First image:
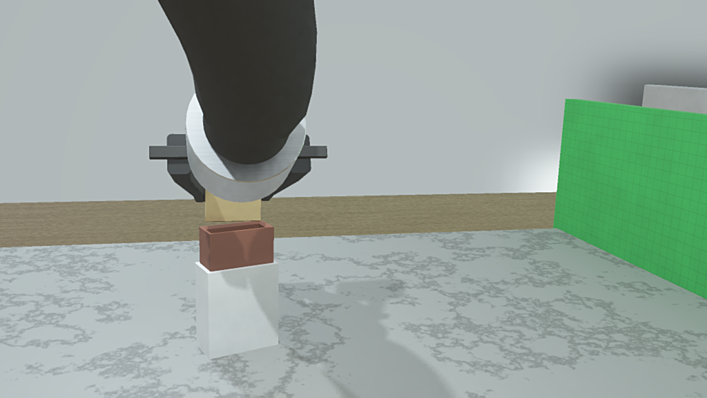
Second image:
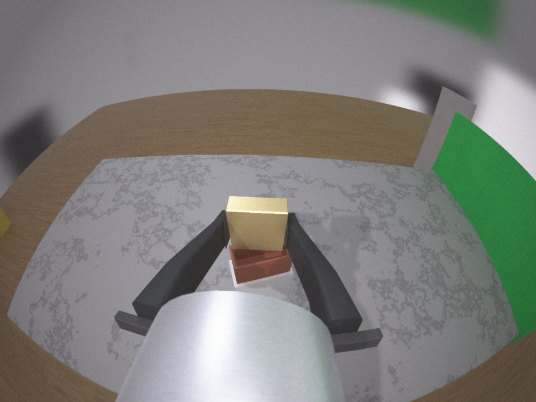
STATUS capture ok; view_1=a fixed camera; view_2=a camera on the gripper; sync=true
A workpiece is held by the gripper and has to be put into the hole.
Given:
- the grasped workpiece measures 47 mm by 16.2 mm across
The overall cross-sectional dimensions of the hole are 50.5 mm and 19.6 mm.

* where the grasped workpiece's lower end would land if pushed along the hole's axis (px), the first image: (232, 225)
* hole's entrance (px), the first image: (236, 226)
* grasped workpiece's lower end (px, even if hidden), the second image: (257, 243)
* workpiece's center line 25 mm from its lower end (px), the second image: (257, 227)
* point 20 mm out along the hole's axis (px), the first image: (236, 204)
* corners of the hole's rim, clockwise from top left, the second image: (233, 248), (281, 237), (288, 253), (237, 264)

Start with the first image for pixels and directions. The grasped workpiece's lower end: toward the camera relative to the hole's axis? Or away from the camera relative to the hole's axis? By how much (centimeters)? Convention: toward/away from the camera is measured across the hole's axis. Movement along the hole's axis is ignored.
away, 0.5 cm

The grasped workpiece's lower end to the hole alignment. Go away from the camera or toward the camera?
toward
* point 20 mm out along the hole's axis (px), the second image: (260, 238)

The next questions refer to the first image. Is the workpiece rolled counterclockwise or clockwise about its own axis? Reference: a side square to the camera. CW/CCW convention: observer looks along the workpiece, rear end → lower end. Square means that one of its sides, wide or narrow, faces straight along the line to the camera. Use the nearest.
counterclockwise

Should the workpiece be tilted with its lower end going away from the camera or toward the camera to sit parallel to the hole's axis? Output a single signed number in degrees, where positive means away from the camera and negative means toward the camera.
-2

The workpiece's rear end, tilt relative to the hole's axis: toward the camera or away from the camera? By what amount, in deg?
toward, 2°
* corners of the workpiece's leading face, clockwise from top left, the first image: (206, 217), (258, 216), (259, 220), (206, 221)
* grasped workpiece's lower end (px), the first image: (232, 219)
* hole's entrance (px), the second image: (260, 250)
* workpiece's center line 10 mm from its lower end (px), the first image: (232, 208)

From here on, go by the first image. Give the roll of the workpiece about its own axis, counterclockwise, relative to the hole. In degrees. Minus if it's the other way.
-18

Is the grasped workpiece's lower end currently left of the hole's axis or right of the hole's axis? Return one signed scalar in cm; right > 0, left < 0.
-0.3

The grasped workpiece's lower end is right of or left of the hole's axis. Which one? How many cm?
left, 0.3 cm
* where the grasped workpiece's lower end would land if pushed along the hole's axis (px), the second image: (257, 246)
